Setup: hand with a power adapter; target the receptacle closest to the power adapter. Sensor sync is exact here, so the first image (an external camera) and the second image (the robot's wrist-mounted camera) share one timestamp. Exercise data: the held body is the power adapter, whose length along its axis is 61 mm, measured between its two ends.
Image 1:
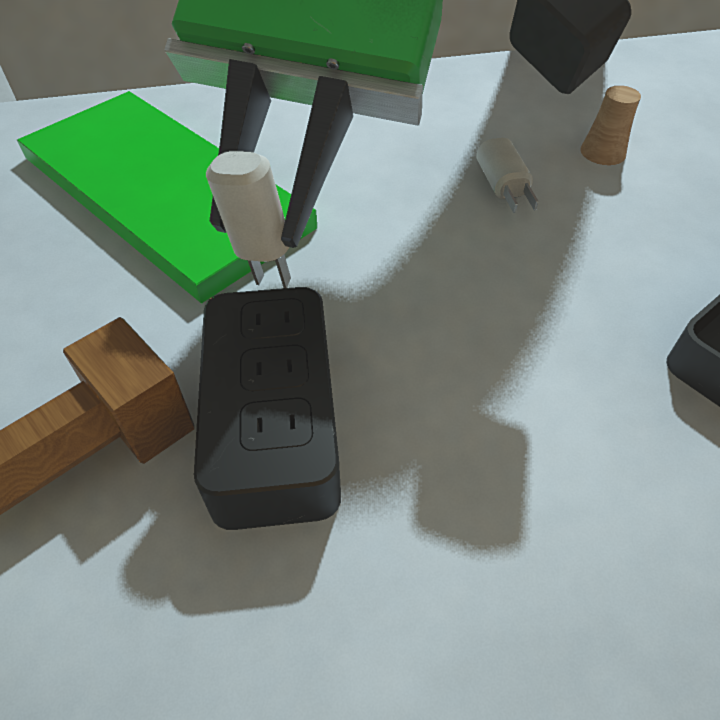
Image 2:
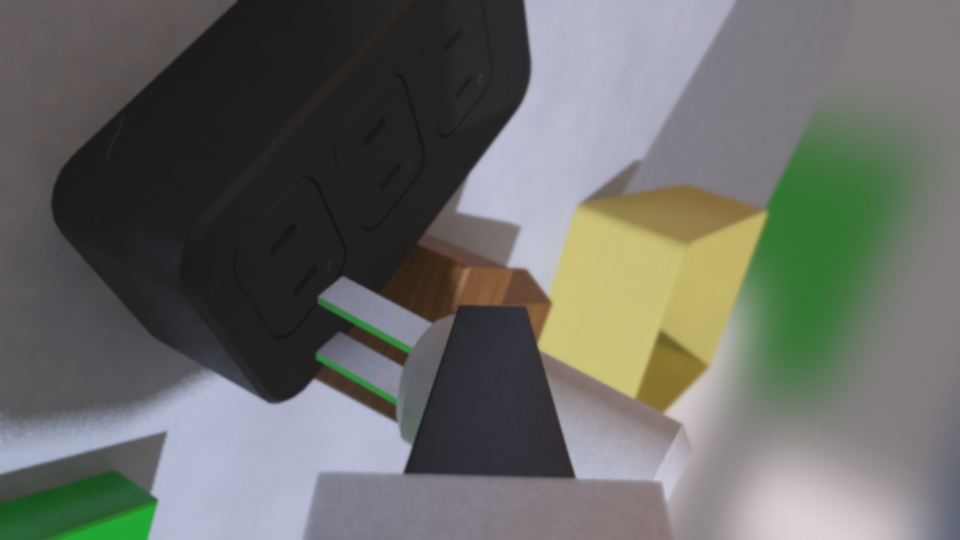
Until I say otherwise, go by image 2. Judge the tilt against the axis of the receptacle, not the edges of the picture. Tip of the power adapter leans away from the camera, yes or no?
No
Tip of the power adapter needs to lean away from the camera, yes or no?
Yes
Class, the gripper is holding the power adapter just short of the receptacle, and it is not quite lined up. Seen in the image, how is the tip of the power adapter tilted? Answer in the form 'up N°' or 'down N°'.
up 3°
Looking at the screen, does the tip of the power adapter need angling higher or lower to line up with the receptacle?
Lower
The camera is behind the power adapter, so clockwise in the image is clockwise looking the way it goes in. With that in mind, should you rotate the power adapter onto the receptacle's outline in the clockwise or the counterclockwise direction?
Rotate it in the counterclockwise direction.
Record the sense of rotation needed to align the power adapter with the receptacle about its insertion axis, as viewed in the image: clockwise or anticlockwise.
anticlockwise
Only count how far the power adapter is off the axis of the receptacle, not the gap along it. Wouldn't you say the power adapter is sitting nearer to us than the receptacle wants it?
Yes
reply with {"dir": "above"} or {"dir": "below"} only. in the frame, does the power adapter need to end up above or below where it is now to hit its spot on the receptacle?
{"dir": "above"}
